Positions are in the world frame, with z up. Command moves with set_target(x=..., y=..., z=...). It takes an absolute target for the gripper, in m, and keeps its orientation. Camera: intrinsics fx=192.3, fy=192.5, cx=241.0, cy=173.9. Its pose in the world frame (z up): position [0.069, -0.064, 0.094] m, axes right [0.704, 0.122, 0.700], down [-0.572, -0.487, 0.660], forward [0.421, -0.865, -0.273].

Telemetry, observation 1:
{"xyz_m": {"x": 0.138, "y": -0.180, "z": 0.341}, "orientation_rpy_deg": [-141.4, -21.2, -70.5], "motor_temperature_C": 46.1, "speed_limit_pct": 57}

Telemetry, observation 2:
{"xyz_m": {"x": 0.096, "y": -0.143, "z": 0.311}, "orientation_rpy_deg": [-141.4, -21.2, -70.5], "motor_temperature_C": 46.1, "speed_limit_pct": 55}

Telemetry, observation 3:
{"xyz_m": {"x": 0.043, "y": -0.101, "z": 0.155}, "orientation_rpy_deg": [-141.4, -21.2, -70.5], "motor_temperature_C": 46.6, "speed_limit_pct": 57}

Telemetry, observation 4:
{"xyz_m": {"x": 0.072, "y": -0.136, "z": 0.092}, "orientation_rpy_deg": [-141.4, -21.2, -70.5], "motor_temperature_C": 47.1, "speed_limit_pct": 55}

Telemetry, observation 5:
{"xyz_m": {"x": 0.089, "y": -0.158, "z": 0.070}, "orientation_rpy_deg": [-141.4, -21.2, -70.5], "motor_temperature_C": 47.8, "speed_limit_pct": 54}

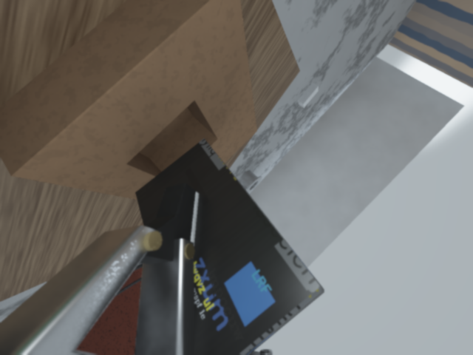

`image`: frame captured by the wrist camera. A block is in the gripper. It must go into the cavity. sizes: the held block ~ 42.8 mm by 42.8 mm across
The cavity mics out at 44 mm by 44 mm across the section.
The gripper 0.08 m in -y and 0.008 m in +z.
set_target(x=0.089, y=-0.238, z=0.078)
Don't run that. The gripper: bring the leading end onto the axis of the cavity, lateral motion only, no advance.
set_target(x=0.096, y=-0.150, z=0.070)
